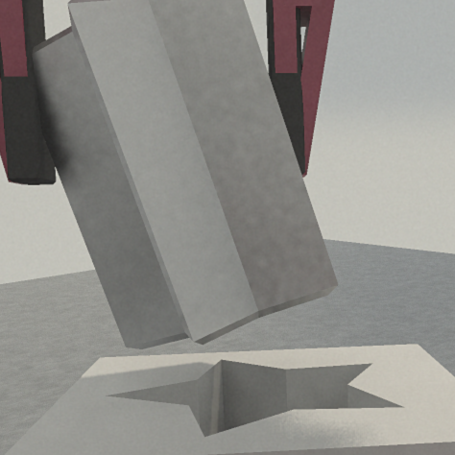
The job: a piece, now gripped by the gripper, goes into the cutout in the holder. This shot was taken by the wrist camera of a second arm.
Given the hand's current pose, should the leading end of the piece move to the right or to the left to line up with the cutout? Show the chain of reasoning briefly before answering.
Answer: Leading end at [242, 315], cutout at [262, 388]
Gap along the axis ≈ 11.2 mm
Pushed straight in, it lands at [245, 380]
Its miss has a component of 17.4 px to the left
Scale that way ≈ 6.07 px/mm
Offset = 17.4 / 6.07 = 2.9 mm
=> right

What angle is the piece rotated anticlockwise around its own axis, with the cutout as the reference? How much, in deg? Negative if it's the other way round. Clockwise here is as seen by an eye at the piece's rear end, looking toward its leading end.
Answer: -1

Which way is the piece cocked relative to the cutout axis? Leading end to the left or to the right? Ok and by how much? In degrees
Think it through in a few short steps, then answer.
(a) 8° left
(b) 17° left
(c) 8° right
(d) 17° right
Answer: Leading end at [242, 315]
30 mm back along its center line: [179, 140]
If it were straight, that would be at [234, 130]
The difference has a component of 55.1 px to the left
At about 6.3 px/mm, that's 55.1 / 6.3 = 8.7 mm
Its rear end leans asin(8.7 / 30) = 17° that way, so its leading end points to the right
=> d

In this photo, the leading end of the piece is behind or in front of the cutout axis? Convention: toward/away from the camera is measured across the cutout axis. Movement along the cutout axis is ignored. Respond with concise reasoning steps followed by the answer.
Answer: Leading end at [242, 315], cutout at [262, 388]
Gap along the axis ≈ 11.2 mm
Pushed straight in, it lands at [245, 380]
Its miss has a component of 9.0 px away from the viewer
Scale that way ≈ 1.47 px/mm
Offset = 9.0 / 1.47 = 6.1 mm
=> behind
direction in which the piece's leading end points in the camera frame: [0.32, 0.93, 0.17]
